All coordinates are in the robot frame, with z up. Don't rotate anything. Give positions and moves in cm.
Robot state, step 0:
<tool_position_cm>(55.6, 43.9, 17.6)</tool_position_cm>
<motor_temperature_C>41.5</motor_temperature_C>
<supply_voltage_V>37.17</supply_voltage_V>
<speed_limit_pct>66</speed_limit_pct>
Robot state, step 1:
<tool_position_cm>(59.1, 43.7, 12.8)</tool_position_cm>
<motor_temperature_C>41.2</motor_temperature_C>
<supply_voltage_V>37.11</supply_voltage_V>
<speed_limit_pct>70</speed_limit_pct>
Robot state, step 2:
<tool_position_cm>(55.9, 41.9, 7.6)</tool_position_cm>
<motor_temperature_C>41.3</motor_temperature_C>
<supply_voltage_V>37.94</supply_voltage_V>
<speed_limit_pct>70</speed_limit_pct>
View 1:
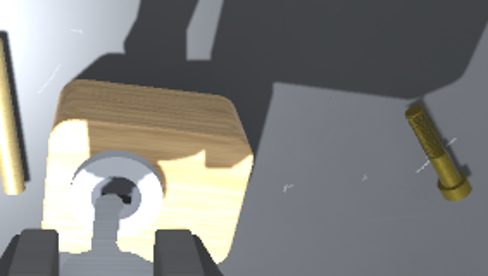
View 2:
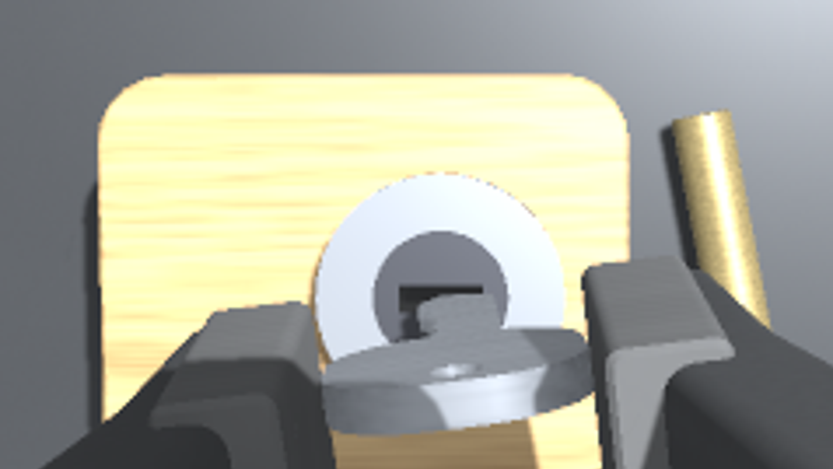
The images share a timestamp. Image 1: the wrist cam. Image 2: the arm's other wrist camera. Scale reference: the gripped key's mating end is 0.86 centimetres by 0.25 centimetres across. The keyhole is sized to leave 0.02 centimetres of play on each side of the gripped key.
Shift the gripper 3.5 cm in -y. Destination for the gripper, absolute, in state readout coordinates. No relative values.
(55.9, 38.4, 7.6)
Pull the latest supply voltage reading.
37.94 V
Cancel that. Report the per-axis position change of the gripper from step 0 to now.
(0.3, -2.0, -10.0)
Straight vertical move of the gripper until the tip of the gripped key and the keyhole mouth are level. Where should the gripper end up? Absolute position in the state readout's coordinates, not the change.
(55.9, 41.9, 7.5)
